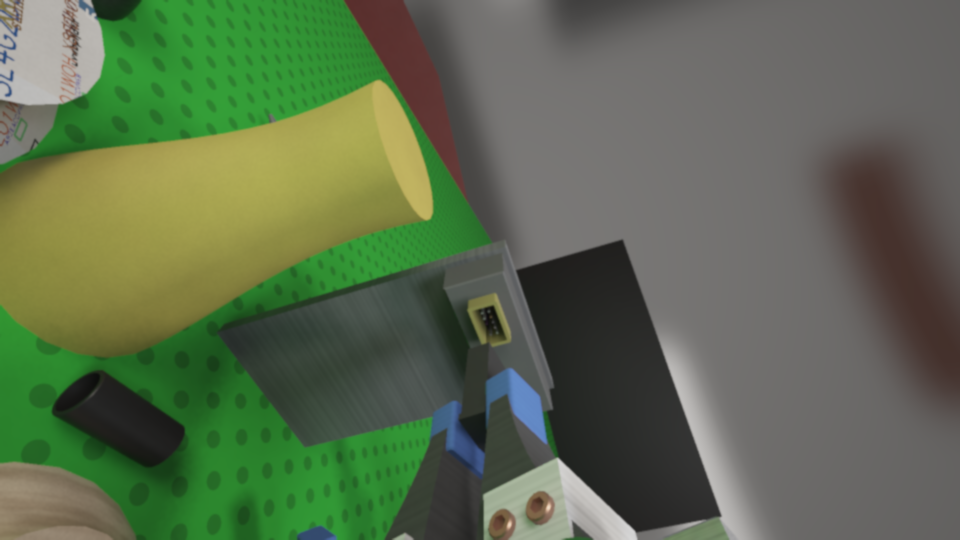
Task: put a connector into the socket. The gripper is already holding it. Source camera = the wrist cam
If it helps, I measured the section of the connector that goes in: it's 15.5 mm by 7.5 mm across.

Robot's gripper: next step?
Swing the connector's rear end 2.7° right, pivoting on its leading end. Twist it 7.6° clockwise, as seen from its rear end. Shift the connector 0.5 mm right and 1.9 mm to the near side. Then slide it straight in.
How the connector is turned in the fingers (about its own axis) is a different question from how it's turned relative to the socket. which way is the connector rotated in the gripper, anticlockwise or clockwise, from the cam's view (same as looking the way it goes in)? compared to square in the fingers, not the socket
clockwise
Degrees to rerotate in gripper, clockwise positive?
-12.3°
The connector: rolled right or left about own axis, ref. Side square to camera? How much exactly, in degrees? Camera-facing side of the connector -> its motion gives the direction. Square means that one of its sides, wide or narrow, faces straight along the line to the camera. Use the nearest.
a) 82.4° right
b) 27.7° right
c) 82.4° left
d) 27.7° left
d
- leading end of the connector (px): [489, 361]
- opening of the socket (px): [489, 325]
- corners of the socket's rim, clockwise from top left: [471, 310], [493, 304], [507, 340], [486, 345]
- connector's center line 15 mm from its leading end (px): [487, 396]
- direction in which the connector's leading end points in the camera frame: [0.05, -0.51, 0.86]
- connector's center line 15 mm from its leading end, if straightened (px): [489, 395]
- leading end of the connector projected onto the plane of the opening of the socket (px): [488, 330]
